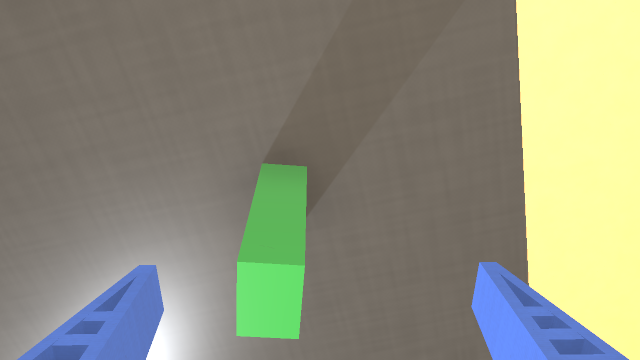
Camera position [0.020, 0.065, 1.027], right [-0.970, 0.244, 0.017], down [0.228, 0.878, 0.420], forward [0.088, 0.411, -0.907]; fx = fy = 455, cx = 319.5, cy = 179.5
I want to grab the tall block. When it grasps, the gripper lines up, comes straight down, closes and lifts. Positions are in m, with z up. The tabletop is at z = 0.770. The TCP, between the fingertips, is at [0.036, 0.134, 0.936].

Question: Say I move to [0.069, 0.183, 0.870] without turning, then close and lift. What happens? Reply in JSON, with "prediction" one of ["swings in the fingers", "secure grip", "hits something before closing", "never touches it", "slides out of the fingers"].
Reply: {"prediction": "secure grip"}

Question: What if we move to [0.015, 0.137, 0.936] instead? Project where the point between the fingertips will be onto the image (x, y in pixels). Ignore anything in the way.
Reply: [404, 278]

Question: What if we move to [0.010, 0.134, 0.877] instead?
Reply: [386, 167]
